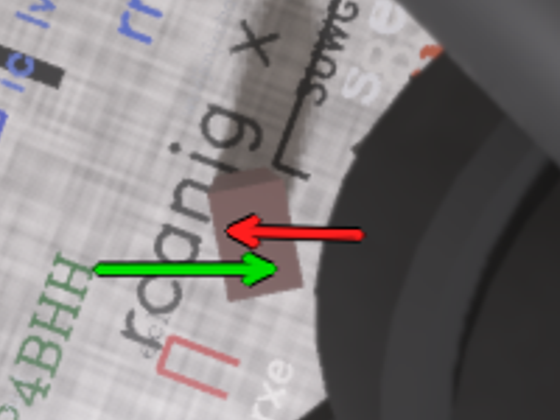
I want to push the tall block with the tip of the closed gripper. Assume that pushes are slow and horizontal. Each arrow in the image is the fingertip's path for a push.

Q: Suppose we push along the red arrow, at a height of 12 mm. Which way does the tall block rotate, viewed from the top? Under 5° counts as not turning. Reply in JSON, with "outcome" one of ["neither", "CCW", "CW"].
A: {"outcome": "CW"}

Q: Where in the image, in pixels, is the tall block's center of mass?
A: (250, 221)

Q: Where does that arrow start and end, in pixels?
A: From (359, 235) to (232, 231)
